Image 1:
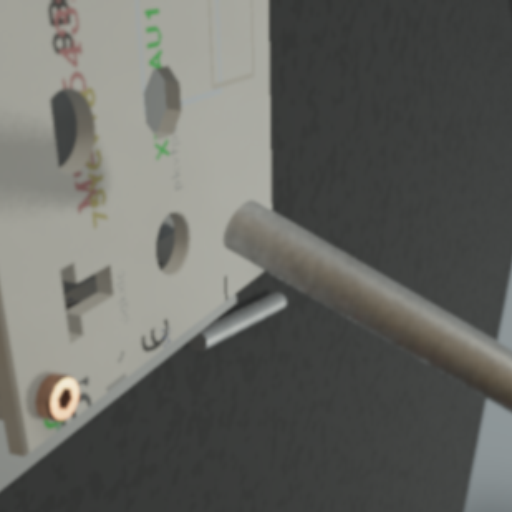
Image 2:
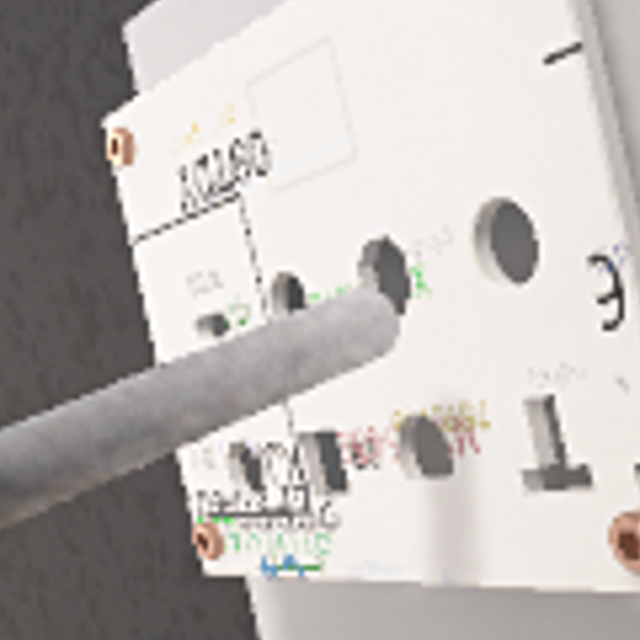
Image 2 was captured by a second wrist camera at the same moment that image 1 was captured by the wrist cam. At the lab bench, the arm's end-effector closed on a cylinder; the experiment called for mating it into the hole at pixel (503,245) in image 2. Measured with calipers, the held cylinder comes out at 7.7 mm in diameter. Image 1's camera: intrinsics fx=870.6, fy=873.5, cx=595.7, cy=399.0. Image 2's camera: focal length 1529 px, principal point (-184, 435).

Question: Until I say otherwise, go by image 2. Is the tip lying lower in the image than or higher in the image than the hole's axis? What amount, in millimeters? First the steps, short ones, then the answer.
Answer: Tip at (366, 323), hole at (503, 245)
Gap along the axis ≈ 12.5 mm
Pushed straight in, it lands at (470, 300)
Its miss has a component of 47.0 px down in the image
Scale that way ≈ 9.84 px/mm
Offset = 47.0 / 9.84 = 4.8 mm
Final answer: Lower, 4.8 mm
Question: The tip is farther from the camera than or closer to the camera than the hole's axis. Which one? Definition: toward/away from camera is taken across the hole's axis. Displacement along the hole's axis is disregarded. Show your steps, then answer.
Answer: Image 2: tip at (366, 323), hole at (503, 245)
Image 1: tip at (240, 224), hole at (173, 244)
Let g be the gap along the axis, d the offset away from image 2's camera, and s the offset downward in image 2
s ≈ 4.8 mm
In image 2 it looks 13.8 mm out along the axis: 0.78 g + 0.62 d - 0.01 s = 13.8
In image 1 it looks -4.4 mm across the axis (down is positive): -0.93 d + 0.37 s = -4.4
Solving: g = 12.5 mm, d = 6.6 mm
Final answer: Farther
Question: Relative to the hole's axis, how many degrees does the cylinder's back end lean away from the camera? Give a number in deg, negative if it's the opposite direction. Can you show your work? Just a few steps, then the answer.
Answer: If it were straight, the cylinder would be seen about 56° from end-on
It's seen about 39° from end-on
Its back end leans 56 - 39 = 17° closer to the camera, so its tip points farther from the camera
Final answer: -17
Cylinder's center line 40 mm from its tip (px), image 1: (491, 369)
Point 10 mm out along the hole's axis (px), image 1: (240, 256)
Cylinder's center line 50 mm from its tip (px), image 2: (6, 476)
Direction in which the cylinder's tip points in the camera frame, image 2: [0.80, -0.30, 0.52]
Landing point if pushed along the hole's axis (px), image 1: (152, 208)
